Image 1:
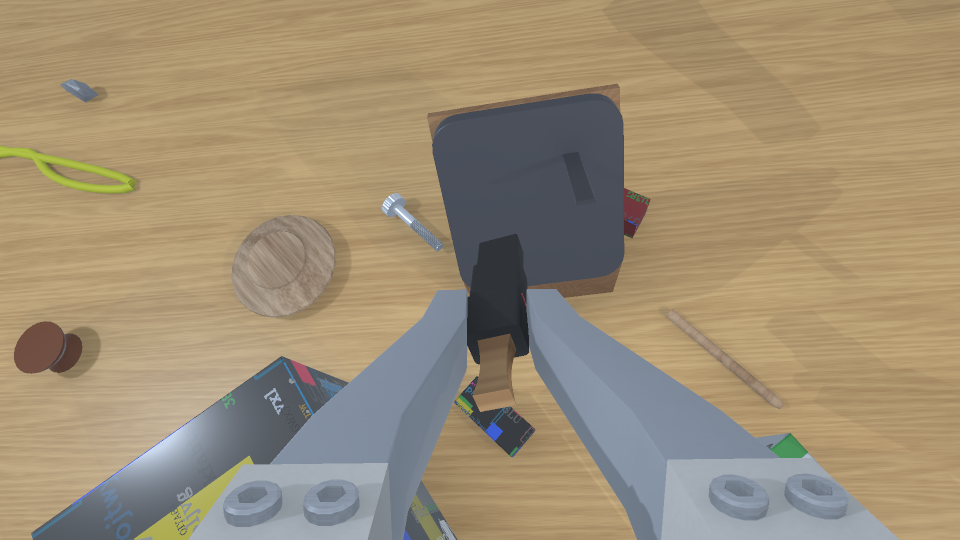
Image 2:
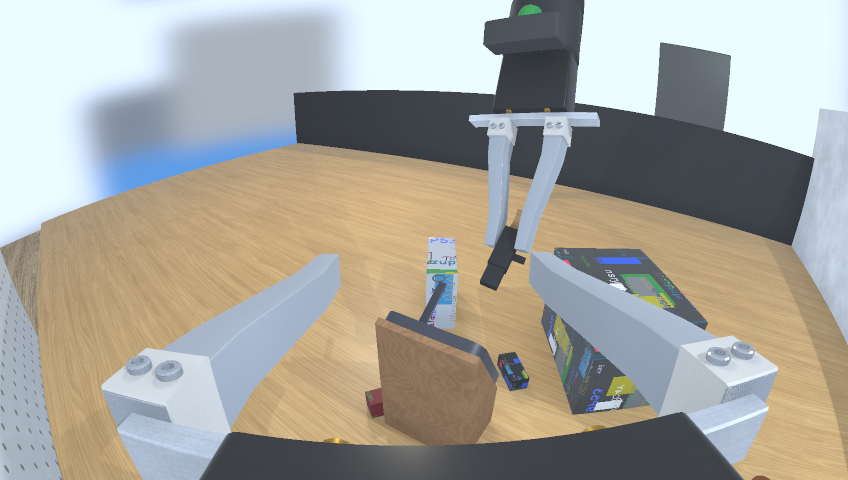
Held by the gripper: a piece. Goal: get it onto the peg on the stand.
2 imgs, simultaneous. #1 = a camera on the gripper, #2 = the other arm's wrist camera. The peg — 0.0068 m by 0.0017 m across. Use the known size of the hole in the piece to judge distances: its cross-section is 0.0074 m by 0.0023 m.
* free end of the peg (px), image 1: [586, 202]
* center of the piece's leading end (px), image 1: [501, 247]
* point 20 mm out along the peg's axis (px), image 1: [596, 233]
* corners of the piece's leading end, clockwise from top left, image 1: [478, 242], [516, 232], [523, 253], [486, 262]
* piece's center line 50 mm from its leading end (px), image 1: [496, 348]
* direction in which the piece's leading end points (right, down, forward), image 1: [0.06, -0.55, 0.83]
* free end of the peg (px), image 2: [443, 282]
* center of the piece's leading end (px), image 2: [488, 285]
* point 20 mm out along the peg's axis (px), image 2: [454, 260]
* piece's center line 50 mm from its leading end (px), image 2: [514, 230]
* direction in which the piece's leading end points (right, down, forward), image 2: [-0.47, 0.81, -0.34]
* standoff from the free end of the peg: 11.0 mm
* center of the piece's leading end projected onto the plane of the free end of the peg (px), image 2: [482, 298]
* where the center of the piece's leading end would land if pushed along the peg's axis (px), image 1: [500, 230]
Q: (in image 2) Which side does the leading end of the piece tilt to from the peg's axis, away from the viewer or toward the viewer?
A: away
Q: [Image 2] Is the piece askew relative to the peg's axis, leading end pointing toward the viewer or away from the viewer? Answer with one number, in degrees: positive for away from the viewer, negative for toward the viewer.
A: 4
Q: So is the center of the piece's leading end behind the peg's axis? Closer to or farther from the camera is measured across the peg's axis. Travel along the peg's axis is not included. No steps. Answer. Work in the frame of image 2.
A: no
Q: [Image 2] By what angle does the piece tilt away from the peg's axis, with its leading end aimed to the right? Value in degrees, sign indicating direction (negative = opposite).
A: -1
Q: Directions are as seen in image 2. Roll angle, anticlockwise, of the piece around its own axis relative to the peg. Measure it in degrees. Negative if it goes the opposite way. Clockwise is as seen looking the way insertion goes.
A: 9
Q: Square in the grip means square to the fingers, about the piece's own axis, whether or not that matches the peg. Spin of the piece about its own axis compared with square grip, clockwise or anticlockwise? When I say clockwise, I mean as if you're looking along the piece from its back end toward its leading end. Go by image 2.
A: anticlockwise
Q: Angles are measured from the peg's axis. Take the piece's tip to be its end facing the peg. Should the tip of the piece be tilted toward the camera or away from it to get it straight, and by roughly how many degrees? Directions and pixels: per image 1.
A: Toward the camera, 3°
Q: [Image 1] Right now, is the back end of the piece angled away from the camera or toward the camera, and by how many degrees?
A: Toward the camera, 3 degrees
